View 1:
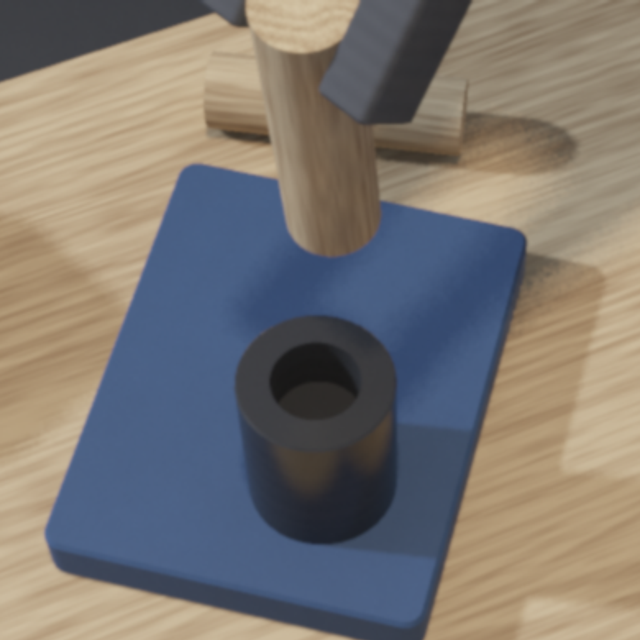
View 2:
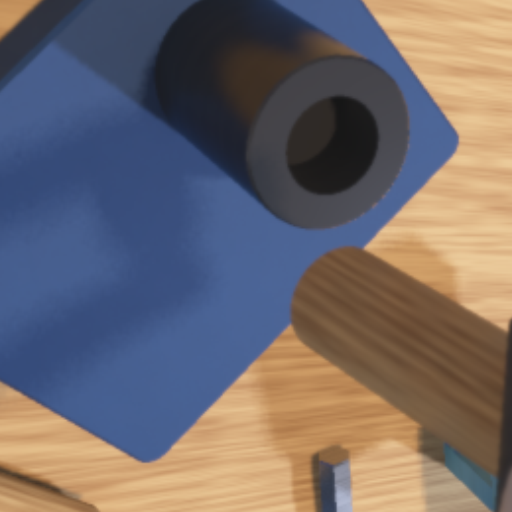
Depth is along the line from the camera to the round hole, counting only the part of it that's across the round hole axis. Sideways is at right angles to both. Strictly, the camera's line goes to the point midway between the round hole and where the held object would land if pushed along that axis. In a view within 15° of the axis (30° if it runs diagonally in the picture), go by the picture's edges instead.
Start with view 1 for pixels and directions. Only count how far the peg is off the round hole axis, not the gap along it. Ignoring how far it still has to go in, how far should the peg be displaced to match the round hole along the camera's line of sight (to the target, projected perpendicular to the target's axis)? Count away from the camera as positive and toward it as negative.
-14.7 mm

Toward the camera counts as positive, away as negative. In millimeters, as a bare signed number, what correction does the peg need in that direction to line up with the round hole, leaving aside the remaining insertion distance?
14.7

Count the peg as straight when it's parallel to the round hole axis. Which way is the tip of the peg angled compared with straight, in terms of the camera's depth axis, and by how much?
Away from the camera, 6°

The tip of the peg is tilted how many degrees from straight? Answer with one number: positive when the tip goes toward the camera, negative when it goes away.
-6°

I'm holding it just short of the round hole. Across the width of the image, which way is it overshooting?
To the right.

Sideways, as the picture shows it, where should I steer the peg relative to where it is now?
Further left

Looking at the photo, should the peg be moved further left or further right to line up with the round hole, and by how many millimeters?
Further left, 4.4 mm

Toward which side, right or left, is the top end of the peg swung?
left

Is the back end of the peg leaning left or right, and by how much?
Left, 3°

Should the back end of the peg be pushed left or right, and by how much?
Right, 3°
